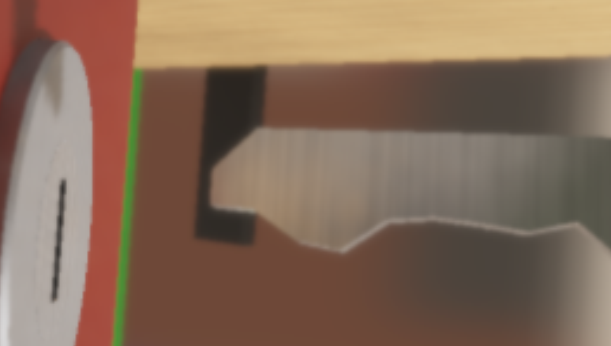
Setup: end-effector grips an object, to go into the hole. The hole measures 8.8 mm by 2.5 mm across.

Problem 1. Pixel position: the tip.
(214,188)
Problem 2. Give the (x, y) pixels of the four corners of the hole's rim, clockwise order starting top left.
(59,179), (66,178), (57,299), (49,304)
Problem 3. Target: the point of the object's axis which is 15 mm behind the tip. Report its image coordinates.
(432,196)
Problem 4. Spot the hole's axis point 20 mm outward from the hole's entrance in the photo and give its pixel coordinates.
(336,260)
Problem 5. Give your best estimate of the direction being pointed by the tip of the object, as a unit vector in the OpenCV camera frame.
[-0.98, -0.03, 0.19]
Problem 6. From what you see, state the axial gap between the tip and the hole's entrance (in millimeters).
11.0 mm
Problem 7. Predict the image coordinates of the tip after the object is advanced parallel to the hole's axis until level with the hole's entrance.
(58,177)
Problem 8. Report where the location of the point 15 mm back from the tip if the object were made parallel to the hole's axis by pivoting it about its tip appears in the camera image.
(428,204)
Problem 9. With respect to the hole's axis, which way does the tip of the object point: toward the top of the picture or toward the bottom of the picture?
Down
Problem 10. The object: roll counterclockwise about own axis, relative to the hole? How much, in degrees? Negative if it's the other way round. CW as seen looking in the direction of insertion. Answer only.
-8.4
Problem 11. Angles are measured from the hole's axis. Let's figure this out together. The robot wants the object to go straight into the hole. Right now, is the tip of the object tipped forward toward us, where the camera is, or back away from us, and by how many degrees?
Back away from us, 11.9 degrees.
